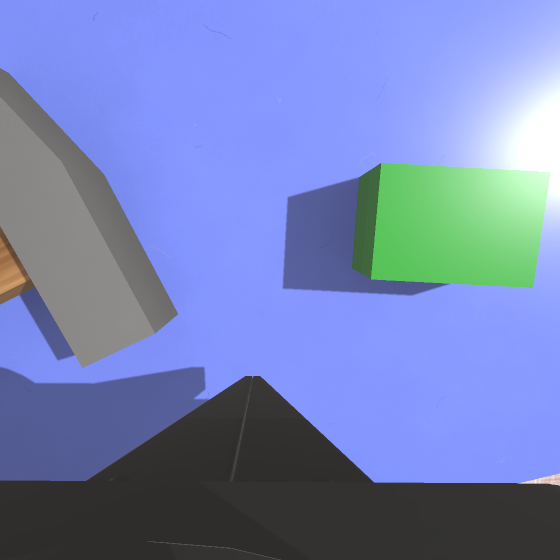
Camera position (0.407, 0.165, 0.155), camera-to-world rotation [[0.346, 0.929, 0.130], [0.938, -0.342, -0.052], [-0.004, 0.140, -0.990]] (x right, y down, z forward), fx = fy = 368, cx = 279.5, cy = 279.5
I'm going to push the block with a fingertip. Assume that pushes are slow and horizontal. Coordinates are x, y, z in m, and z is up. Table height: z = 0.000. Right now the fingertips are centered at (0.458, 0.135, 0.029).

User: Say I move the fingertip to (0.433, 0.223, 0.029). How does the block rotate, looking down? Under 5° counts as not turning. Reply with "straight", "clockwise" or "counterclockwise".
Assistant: straight
